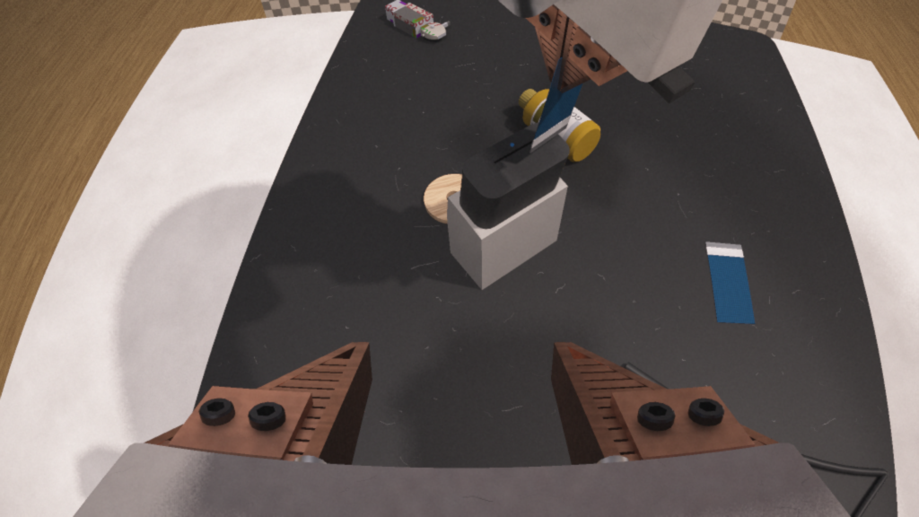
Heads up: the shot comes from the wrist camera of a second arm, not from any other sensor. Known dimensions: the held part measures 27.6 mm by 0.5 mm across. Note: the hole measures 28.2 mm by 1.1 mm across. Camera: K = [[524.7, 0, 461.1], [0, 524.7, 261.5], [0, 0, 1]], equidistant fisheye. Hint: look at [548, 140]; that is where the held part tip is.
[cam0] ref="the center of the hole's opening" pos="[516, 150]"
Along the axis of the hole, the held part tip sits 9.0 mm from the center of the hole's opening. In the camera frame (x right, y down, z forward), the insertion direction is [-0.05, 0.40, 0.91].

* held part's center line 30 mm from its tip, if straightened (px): [561, 100]
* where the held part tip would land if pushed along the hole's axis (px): [544, 150]
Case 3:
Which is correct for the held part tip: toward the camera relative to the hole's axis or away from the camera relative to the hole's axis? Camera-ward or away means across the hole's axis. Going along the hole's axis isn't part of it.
away
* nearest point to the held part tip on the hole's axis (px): [519, 139]
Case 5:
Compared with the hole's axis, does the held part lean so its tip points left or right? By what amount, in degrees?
left, 1 degree
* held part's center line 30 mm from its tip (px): [563, 97]
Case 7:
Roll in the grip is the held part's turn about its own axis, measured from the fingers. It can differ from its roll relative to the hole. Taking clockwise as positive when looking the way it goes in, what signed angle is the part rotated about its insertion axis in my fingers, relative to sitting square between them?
-7°
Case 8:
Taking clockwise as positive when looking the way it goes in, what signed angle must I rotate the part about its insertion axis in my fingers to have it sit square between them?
7°
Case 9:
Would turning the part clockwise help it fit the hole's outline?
Yes.
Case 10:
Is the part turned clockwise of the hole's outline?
No.
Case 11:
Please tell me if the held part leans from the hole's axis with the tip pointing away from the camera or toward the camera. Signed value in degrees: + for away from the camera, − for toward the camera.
-4
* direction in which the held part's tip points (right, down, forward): [-0.09, 0.45, 0.89]
